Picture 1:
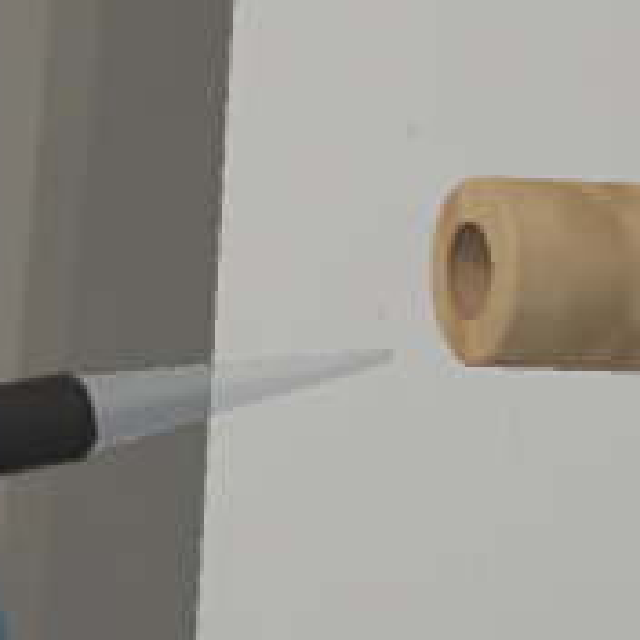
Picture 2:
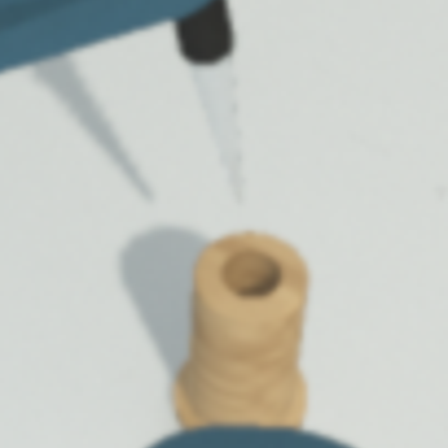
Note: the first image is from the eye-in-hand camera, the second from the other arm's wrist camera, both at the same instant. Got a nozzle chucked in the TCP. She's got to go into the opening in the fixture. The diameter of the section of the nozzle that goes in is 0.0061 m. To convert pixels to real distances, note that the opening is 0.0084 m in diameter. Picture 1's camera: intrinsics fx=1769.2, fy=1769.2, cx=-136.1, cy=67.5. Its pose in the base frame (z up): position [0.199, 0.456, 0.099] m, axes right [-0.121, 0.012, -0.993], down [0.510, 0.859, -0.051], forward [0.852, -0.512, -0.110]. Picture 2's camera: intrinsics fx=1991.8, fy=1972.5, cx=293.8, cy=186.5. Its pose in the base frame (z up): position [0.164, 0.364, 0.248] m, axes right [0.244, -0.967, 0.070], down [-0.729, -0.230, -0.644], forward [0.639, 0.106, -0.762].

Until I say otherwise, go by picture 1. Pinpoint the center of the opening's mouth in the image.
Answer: (469, 270)

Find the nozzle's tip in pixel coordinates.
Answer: (390, 354)

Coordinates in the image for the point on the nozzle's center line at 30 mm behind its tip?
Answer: (62, 418)

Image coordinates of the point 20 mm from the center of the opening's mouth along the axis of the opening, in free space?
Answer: (238, 261)

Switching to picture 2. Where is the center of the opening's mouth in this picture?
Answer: (251, 274)

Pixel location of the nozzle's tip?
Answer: (240, 201)

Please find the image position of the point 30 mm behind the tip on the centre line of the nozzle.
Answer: (206, 40)

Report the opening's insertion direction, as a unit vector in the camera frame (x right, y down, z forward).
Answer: [-0.07, 0.64, 0.76]

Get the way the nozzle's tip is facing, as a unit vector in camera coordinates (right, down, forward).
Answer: [0.13, 0.70, 0.70]

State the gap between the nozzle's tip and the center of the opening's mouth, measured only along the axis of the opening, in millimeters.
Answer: 4.2 mm

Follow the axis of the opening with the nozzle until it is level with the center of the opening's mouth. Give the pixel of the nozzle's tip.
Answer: (238, 220)

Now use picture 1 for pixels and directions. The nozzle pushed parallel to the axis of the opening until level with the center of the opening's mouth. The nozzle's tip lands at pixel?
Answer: (436, 356)

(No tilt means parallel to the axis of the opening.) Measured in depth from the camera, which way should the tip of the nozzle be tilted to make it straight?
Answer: Toward the camera

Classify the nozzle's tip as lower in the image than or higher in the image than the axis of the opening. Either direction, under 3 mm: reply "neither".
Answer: Lower

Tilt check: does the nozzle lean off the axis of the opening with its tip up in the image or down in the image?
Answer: Up

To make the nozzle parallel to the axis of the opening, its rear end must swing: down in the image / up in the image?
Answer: Up

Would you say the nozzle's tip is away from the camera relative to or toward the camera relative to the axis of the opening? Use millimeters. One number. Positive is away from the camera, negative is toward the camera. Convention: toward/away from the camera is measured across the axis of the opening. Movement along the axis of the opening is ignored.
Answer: 6.3

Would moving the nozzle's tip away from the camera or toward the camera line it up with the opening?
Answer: Toward
